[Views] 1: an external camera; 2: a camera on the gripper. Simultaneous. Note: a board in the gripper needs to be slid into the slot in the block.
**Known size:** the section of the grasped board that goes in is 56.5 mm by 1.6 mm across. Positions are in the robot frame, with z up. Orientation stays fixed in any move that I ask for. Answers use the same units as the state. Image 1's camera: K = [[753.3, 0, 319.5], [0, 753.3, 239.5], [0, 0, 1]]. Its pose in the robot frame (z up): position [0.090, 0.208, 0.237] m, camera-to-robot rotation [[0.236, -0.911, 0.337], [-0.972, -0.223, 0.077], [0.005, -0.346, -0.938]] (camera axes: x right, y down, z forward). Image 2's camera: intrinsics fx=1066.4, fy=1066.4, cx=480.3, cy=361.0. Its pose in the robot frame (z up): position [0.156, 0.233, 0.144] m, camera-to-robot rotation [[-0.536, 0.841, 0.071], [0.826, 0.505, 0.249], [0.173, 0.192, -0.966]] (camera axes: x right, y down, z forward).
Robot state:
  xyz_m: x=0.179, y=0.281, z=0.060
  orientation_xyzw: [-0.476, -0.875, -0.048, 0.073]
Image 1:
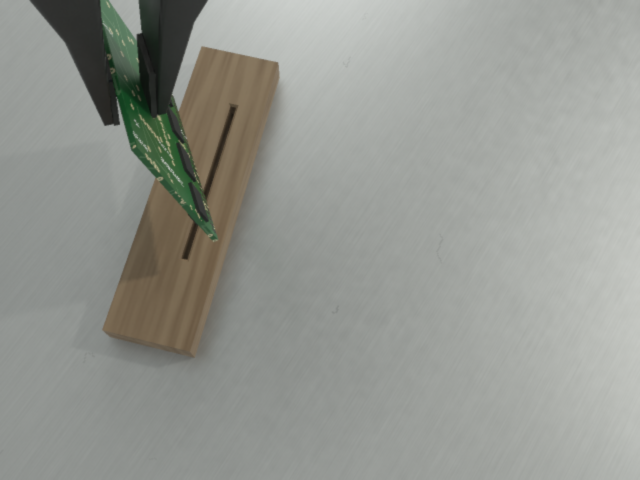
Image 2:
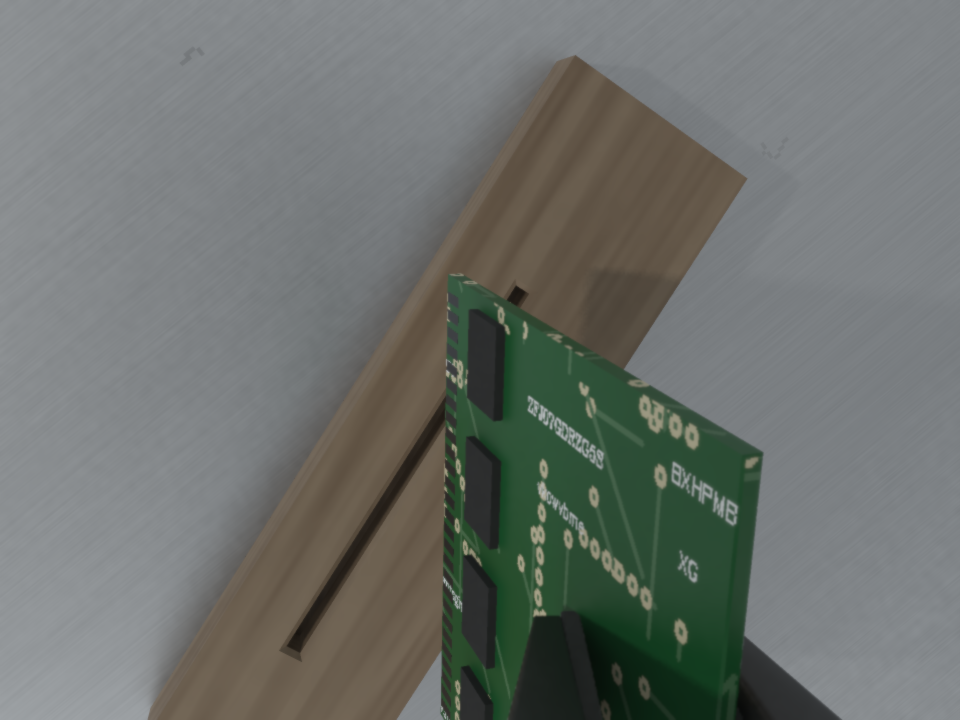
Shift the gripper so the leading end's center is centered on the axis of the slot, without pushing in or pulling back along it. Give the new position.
x=0.181, y=0.278, z=0.060
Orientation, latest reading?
[-0.476, -0.875, -0.048, 0.073]
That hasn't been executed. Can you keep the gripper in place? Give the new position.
x=0.179, y=0.281, z=0.060
